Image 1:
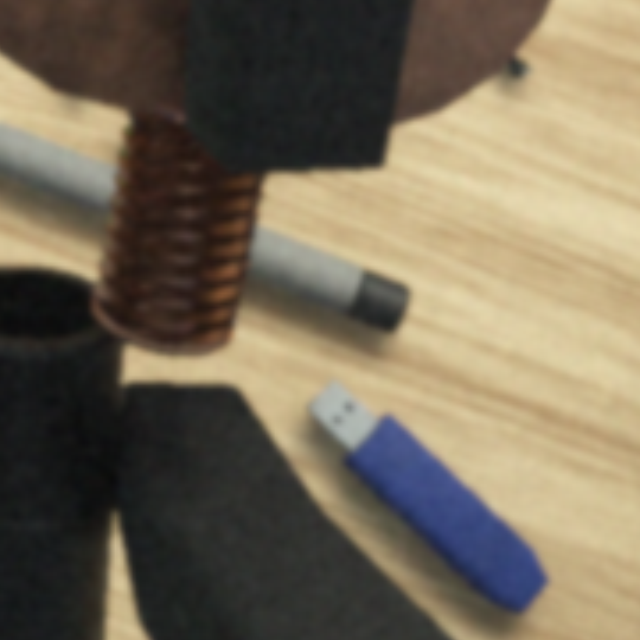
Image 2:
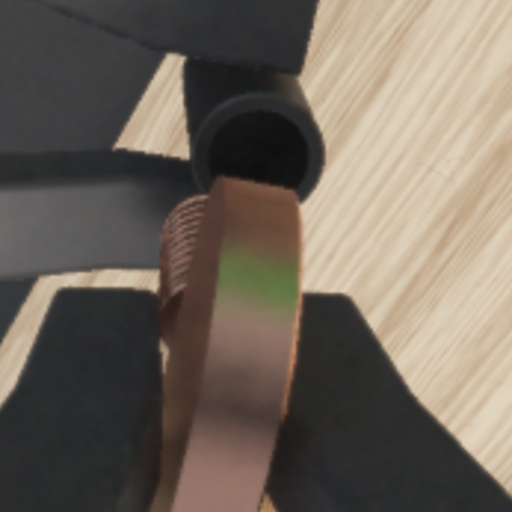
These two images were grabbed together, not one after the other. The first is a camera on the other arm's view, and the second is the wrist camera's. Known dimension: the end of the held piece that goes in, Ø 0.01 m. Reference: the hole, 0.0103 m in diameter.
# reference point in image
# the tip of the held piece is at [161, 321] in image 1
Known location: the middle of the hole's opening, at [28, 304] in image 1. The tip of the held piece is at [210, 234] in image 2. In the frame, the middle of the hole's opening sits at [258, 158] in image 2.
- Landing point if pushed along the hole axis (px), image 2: [209, 232]

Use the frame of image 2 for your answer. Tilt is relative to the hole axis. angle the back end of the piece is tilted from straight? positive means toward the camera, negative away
-5°

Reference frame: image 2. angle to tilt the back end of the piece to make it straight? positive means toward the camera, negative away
+5°
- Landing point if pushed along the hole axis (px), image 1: [160, 330]
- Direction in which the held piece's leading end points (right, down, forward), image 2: [0.05, -0.33, 0.94]
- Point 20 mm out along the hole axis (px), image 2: [280, 239]

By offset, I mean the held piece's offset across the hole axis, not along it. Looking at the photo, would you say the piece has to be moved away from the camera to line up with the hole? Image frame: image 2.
No

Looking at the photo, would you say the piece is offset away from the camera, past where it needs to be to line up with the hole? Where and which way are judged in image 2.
Yes
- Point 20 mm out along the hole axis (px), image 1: [41, 27]

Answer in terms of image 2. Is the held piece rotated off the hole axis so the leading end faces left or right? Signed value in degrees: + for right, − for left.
4
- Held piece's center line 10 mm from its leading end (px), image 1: [188, 186]

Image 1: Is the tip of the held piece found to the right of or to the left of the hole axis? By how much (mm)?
9.1 mm right

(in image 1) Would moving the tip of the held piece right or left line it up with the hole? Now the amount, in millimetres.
9.1 mm left
